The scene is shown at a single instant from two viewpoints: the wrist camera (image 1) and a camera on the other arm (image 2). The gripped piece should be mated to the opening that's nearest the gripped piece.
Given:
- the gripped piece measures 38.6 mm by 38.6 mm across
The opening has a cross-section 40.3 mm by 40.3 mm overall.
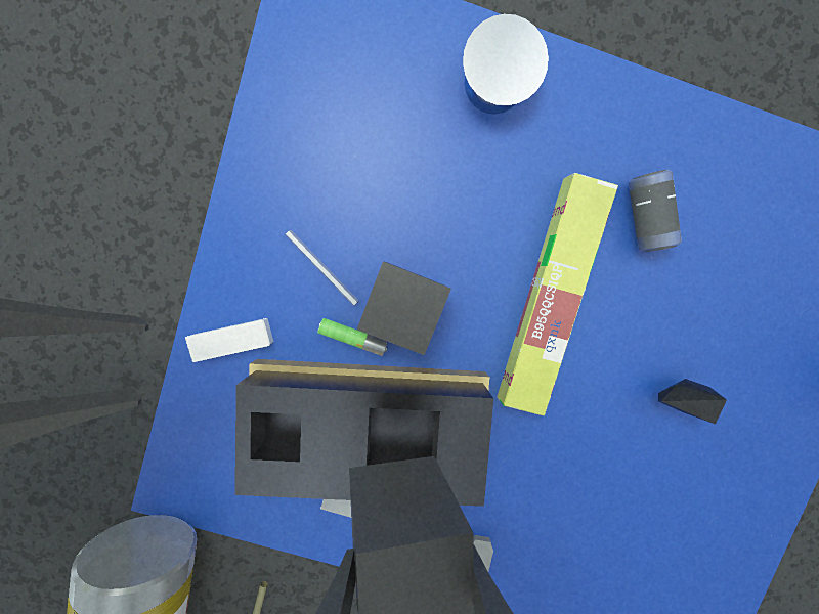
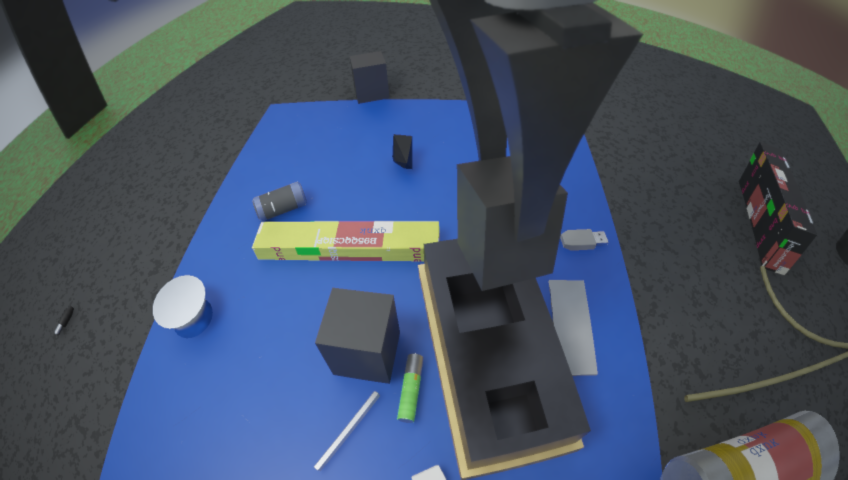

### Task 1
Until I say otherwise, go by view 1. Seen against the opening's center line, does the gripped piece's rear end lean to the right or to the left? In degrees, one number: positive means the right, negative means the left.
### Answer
10.5
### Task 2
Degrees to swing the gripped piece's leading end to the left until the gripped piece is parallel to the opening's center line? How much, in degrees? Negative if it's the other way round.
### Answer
-10.5
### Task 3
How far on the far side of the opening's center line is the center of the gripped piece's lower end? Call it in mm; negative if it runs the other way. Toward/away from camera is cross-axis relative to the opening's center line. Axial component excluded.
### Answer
5.3
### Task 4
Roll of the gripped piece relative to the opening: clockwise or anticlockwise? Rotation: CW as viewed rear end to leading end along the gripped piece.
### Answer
anticlockwise
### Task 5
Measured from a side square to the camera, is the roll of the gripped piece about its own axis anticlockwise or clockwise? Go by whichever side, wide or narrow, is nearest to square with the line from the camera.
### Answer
clockwise
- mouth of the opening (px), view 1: x=402, y=443
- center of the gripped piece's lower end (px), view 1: x=393, y=501
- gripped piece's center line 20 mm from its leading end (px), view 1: x=402, y=533
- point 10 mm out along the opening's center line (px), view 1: x=402, y=452
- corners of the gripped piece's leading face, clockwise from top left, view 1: x=349, y=467, x=434, y=456, x=435, y=532, x=352, y=547
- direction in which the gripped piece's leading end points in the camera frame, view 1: [-0.20, -0.13, 0.97]
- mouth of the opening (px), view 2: x=484, y=298
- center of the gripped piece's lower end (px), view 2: x=503, y=257
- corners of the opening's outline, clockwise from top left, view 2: x=445, y=277, x=506, y=267, x=525, y=320, x=459, y=333
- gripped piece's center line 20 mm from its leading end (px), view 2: x=506, y=226
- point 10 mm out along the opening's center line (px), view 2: x=486, y=289
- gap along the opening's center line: 44.1 mm
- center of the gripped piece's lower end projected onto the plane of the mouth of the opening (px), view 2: x=495, y=302
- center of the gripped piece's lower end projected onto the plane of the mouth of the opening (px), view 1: x=395, y=452
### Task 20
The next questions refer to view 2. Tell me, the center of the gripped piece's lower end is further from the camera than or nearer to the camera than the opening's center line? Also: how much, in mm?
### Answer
1.3 mm nearer
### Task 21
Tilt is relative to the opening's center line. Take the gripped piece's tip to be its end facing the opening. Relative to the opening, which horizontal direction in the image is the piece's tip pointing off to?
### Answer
Right
